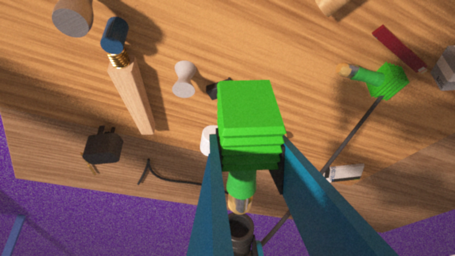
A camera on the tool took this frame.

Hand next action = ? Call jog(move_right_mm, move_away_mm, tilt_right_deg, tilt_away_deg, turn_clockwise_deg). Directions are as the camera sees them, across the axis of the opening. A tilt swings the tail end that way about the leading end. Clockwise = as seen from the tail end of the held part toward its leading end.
jog(0.1, -0.2, 0, 0, 0)
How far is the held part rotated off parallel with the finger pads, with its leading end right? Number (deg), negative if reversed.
0
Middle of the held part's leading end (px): [239, 206]
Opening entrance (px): [238, 225]
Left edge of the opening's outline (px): [226, 224]
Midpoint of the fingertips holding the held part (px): [243, 147]
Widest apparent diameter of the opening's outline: 23 px
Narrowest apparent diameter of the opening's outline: 21 px
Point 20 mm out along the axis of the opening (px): [239, 204]
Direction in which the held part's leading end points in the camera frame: [-0.02, 0.73, 0.68]
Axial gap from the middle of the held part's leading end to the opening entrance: 18 mm
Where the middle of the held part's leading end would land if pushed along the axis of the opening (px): [237, 225]
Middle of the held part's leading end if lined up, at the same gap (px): [239, 207]
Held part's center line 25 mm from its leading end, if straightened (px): [242, 175]
